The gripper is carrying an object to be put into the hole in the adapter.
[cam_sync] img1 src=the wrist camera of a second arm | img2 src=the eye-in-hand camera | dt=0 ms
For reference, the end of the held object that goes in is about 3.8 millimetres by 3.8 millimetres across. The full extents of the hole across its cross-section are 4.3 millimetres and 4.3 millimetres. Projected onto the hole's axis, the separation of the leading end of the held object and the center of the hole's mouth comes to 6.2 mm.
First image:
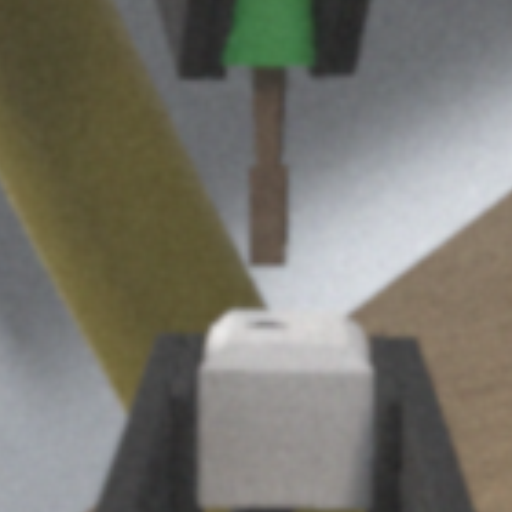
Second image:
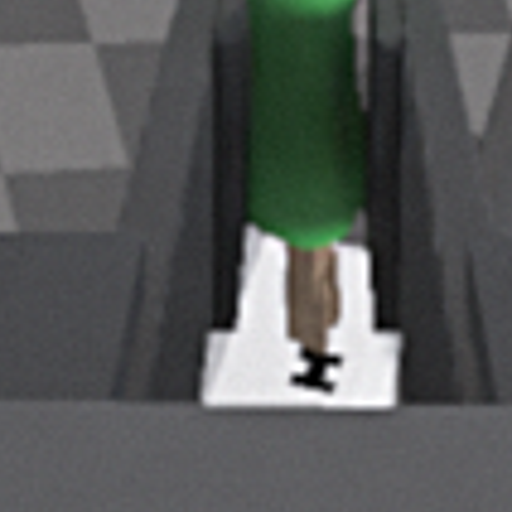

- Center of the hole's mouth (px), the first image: [266, 324]
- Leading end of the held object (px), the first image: [268, 265]
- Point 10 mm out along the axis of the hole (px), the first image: [267, 229]
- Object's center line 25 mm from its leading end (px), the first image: [269, 25]
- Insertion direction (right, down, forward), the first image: [-0.01, 0.99, 0.12]
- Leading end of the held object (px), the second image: [314, 330]
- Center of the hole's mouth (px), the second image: [316, 370]
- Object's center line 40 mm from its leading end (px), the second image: [303, 34]
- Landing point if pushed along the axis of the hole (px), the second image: [315, 369]
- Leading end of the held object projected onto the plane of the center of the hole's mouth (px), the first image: [267, 324]

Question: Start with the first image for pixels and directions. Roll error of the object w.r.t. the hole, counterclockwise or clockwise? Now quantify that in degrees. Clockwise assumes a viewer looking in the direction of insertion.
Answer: Unclear from this view: probably between 16° clockwise and 14° counterclockwise. I'd look again from closer, or from another side.

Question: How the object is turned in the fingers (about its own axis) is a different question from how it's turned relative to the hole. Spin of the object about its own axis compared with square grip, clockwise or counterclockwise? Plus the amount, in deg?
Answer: Hard to tell from this view: probably between 37° clockwise and 7° clockwise. I'd look again from closer, or from another side.
